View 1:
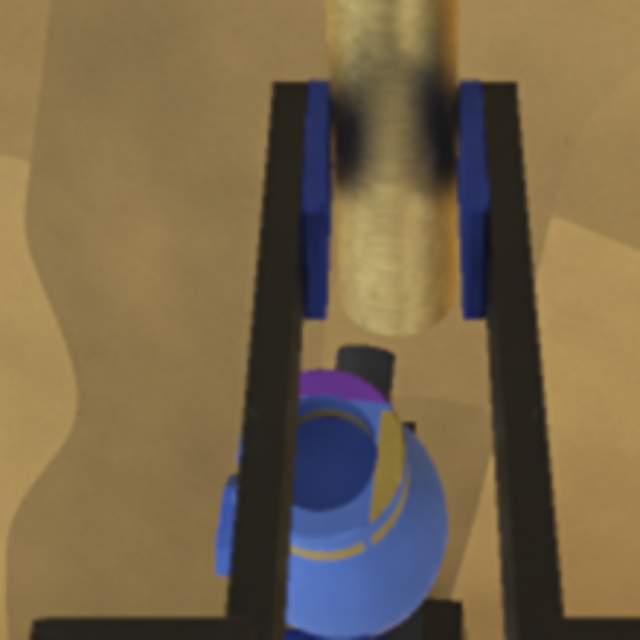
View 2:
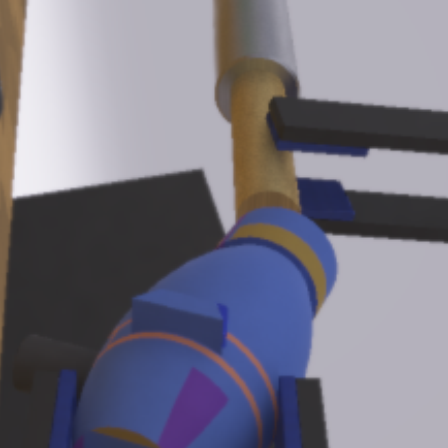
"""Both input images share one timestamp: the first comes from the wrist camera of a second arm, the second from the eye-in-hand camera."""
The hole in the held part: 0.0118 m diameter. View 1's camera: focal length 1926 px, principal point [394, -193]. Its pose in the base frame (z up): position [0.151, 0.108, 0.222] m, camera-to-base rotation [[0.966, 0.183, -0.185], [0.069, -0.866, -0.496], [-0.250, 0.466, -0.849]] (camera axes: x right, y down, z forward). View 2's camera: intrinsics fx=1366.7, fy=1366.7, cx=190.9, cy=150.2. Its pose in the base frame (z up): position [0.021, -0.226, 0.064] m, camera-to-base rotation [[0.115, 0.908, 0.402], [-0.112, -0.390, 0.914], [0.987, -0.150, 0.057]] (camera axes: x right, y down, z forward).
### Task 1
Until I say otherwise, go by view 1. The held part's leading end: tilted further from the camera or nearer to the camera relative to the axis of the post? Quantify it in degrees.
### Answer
22° nearer
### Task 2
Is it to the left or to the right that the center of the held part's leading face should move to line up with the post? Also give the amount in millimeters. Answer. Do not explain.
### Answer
8 mm right
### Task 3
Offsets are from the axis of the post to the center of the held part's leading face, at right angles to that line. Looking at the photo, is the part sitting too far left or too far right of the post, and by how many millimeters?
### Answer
Too far left, 8 mm
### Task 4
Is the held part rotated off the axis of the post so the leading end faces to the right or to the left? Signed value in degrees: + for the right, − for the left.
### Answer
-3
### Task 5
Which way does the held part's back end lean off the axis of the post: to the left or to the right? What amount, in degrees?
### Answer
3° right
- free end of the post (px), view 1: [398, 288]
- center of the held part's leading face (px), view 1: [321, 452]
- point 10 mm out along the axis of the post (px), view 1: [399, 356]
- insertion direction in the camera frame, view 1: [-0.01, -0.81, -0.59]
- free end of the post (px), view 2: [268, 219]
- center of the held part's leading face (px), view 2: [281, 258]
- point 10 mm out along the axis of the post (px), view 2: [270, 250]
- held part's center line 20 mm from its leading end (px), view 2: [234, 326]
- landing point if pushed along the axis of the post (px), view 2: [273, 176]
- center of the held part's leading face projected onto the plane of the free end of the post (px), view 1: [311, 285]
